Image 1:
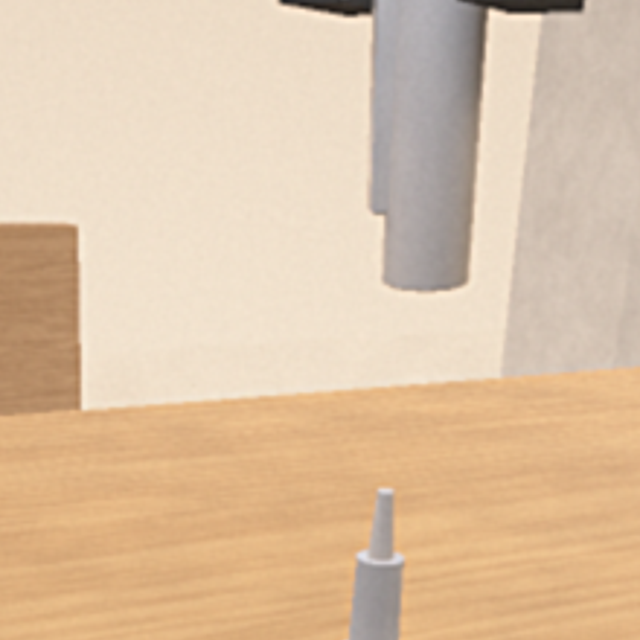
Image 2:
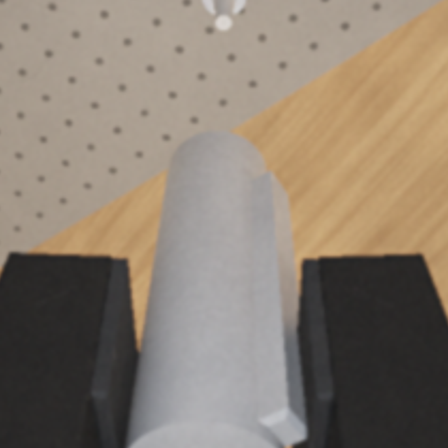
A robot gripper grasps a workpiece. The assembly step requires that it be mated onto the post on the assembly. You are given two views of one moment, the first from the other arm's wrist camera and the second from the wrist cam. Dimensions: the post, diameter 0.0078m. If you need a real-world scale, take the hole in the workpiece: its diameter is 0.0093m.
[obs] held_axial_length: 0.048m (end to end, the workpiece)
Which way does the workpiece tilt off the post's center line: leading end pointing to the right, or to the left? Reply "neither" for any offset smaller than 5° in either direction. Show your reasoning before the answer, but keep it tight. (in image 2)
Leading end at (217, 174)
30 mm back along its center line: (210, 330)
If it were straight, that would be at (212, 356)
The difference has a component of 2.9 px to the left
At about 10.87 px/mm, that's 2.9 / 10.87 = 0.3 mm
Its tail end leans asin(0.3 / 30) = 1° that way, so its leading end points to the right
So: neither
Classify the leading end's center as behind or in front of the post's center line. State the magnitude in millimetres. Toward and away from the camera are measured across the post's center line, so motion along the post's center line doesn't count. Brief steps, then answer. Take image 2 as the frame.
Image 2: leading end at (217, 174), post at (223, 22)
Image 1: leading end at (425, 282), post at (385, 490)
Let g be the gap along the axis, d the offset away from image 2's camera, and s the offset to the right in image 2
s ≈ -0.4 mm
In image 2 it looks 18.5 mm out along the axis: 0.42 g + 0.91 d = 18.5
In image 1 it looks 29.2 mm out along the axis: 0.96 g + 0.24 d + 0.1 s = 29.2
Solving: g = 28.7 mm, d = 7.1 mm
So: behind, 7.1 mm
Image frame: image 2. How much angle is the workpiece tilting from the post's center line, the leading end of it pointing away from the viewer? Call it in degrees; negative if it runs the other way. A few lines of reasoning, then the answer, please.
If it were straight, the workpiece would be seen about 35° from end-on
It's seen about 29° from end-on
Its tail end leans 35 - 29 = 6° toward the viewer, so its leading end points away from the viewer
So: 6
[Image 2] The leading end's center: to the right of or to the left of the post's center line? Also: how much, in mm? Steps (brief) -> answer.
Leading end at (217, 174), post at (223, 22)
Gap along the axis ≈ 28.5 mm
Pushed straight on, it lands at (220, 66)
Its miss has a component of 2.4 px to the left
Scale that way ≈ 6.65 px/mm
Offset = 2.4 / 6.65 = 0.4 mm
So: left, 0.4 mm
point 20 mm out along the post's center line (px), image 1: (397, 350)
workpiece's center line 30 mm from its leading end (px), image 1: (438, 44)
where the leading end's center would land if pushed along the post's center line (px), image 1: (407, 480)
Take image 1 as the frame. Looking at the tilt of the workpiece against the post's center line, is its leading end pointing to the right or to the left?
right
